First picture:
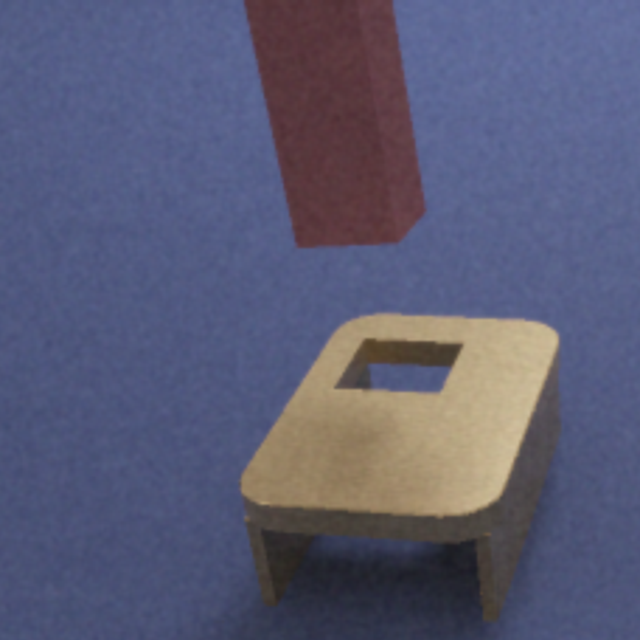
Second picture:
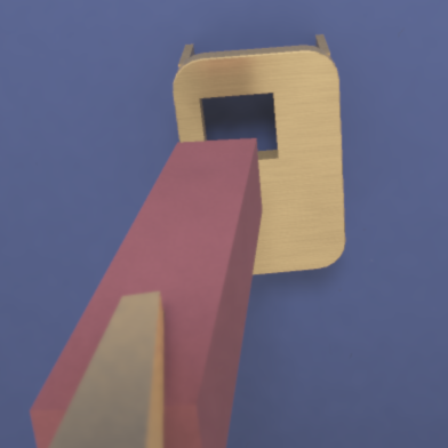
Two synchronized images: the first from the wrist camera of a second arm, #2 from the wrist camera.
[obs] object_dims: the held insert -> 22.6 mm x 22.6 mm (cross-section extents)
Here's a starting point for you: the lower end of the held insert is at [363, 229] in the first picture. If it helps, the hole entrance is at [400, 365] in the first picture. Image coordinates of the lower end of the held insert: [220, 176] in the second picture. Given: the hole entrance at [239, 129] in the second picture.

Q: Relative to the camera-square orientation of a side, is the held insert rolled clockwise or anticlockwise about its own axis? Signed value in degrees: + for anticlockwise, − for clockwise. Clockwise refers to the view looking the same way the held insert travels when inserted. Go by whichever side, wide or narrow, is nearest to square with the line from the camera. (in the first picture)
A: -20

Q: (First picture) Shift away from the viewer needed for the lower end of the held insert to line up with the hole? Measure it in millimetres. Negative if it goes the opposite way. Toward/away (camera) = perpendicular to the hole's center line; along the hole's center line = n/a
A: -2

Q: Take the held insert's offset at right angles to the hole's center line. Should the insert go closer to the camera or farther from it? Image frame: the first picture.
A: Closer

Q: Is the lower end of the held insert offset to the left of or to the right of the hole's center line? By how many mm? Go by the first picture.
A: Left, 4 mm

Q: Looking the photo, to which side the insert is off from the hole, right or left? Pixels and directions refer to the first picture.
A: Left

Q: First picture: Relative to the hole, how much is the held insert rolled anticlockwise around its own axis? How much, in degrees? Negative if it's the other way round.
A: 0

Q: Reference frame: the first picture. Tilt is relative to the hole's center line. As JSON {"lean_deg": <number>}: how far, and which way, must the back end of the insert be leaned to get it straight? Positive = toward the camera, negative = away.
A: {"lean_deg": 6}

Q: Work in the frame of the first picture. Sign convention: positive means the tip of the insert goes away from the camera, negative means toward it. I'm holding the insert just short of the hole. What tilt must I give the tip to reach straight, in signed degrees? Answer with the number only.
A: 6

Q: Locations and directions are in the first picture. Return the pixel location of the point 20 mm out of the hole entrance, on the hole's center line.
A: [390, 283]

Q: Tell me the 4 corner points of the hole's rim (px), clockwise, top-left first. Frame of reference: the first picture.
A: [364, 338], [464, 343], [440, 393], [333, 388]

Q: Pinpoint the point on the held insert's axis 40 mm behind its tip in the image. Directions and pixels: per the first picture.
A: [325, 29]

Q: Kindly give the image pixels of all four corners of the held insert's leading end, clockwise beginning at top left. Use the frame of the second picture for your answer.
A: [177, 142], [256, 138], [262, 210], [186, 213]

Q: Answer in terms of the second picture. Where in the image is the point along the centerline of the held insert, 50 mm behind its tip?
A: [187, 280]

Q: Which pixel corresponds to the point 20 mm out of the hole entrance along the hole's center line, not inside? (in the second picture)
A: [238, 157]

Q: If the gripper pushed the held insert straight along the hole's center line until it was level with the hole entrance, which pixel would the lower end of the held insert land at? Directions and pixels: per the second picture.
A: [225, 129]

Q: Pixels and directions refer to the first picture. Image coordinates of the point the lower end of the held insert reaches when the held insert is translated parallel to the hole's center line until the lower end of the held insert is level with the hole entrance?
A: [381, 363]
